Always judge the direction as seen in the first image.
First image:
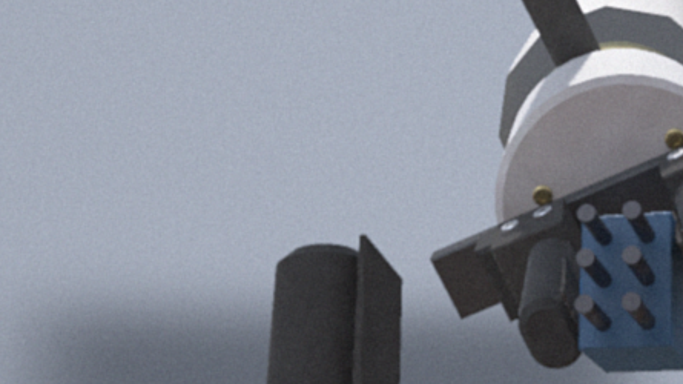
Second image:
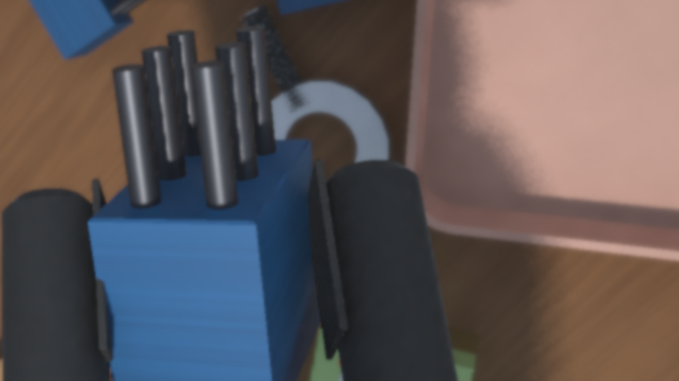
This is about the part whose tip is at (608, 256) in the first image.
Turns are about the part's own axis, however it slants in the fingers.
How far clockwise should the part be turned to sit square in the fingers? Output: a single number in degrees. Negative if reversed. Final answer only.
-19.7

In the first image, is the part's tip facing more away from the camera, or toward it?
Toward

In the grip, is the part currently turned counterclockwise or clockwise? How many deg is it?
19.7° clockwise
